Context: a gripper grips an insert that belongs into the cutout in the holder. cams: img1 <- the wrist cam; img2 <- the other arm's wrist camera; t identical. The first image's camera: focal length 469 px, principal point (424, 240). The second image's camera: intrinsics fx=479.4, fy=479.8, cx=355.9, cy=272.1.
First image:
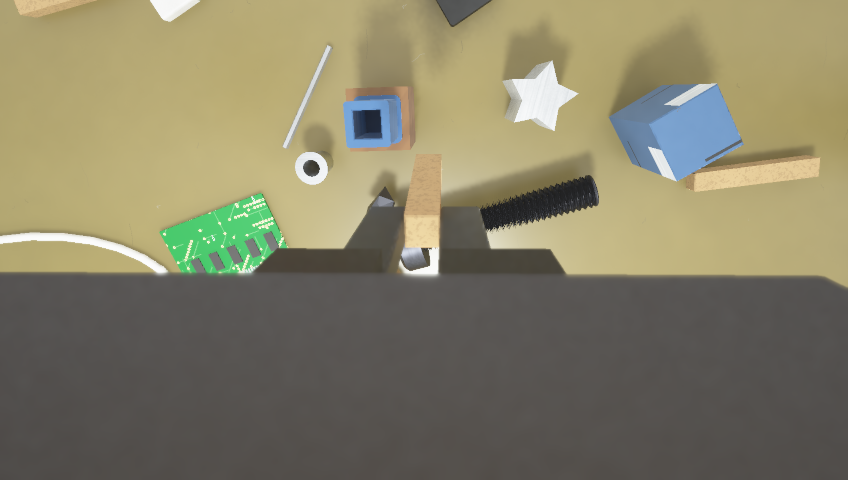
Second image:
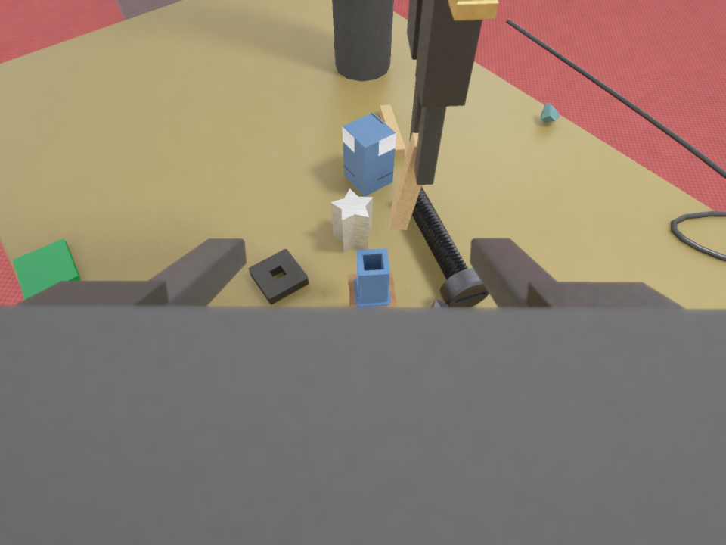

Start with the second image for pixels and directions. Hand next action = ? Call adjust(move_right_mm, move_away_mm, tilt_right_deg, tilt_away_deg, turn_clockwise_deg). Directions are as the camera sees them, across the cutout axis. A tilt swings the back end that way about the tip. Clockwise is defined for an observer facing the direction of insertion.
adjust(-14.3, -30.0, -8, -1, -1)
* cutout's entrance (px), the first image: (367, 124)
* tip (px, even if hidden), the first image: (429, 165)
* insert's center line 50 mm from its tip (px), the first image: (424, 207)
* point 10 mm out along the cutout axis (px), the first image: (363, 126)
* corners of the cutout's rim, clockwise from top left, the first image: (352, 110), (380, 109), (381, 138), (354, 139)
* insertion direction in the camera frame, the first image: [0.05, -0.30, 0.95]
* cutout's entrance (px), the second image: (373, 261)
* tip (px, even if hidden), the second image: (397, 223)
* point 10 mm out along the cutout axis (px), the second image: (373, 252)
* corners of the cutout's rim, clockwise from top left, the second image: (362, 254), (381, 253), (383, 269), (364, 270)
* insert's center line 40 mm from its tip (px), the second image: (410, 180)
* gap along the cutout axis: 3.8 mm
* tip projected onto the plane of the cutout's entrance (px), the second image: (396, 227)
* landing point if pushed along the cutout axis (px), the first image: (429, 164)

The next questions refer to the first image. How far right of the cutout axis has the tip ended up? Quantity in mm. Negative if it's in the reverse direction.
28.0

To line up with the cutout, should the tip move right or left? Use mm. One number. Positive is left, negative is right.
28.0
